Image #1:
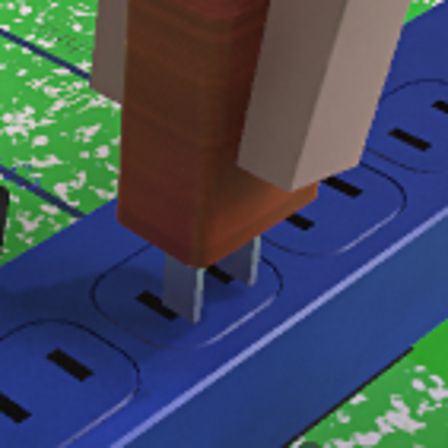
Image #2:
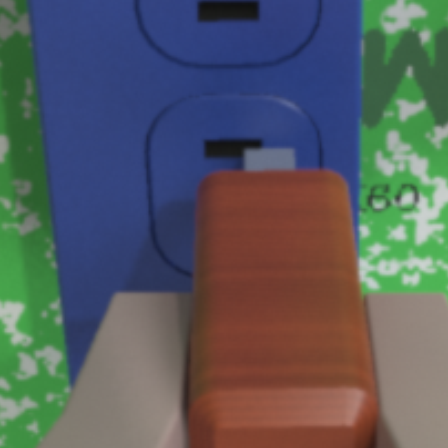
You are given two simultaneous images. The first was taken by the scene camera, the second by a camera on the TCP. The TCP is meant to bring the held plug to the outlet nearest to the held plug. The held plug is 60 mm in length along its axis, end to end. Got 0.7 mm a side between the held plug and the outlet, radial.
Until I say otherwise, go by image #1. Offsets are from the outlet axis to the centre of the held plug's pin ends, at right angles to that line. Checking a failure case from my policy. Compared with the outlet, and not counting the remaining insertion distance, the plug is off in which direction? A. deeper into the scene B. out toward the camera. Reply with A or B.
B
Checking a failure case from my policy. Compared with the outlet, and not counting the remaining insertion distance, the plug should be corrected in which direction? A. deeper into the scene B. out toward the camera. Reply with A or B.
A
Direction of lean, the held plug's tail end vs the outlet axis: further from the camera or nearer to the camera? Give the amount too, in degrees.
nearer, 1°
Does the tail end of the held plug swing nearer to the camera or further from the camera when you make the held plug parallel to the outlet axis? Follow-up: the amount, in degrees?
further, 1°
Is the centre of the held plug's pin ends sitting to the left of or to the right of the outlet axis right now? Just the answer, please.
right
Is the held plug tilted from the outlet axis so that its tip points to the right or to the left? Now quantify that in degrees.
left, 1°
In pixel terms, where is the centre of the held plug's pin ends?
(208, 294)
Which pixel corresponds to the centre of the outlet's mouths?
(186, 287)
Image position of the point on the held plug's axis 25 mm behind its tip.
(221, 163)
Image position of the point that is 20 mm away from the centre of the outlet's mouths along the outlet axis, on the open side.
(193, 183)
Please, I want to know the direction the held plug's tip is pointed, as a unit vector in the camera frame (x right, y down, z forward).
[0.03, 0.80, 0.60]
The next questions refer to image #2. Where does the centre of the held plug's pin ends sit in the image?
(269, 194)
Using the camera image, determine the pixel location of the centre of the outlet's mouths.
(234, 190)
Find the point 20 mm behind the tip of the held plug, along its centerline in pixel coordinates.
(273, 281)
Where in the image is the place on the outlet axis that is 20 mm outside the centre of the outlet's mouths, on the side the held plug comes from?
(232, 276)
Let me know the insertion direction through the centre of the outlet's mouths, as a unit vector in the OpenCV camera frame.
[-0.03, -0.51, 0.86]
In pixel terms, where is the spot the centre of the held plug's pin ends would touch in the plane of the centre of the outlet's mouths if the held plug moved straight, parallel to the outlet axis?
(269, 190)
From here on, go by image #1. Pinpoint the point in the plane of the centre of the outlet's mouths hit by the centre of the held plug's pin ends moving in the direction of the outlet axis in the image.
(208, 300)
